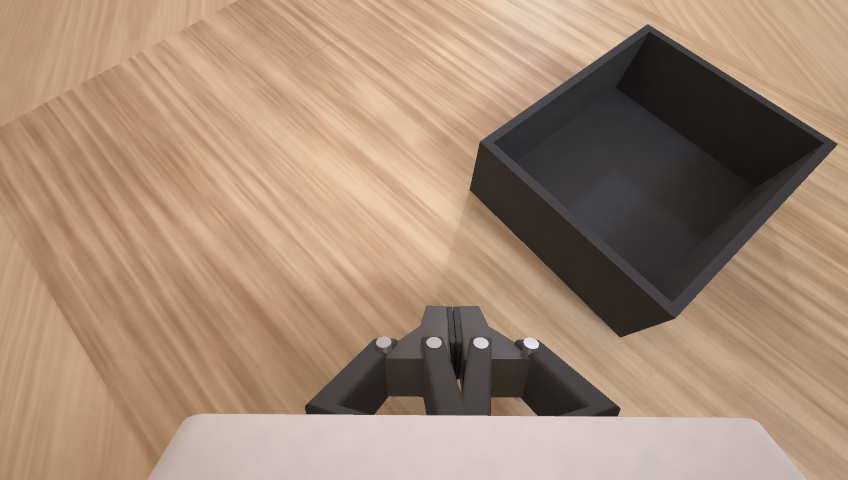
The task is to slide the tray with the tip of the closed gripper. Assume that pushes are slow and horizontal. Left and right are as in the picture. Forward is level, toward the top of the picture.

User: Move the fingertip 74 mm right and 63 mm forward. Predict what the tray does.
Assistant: It slides along with almost no turn.

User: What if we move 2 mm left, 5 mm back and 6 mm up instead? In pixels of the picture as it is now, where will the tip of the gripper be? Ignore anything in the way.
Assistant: [446, 334]

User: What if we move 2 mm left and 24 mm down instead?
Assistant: [443, 335]

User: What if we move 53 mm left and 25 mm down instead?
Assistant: [323, 336]
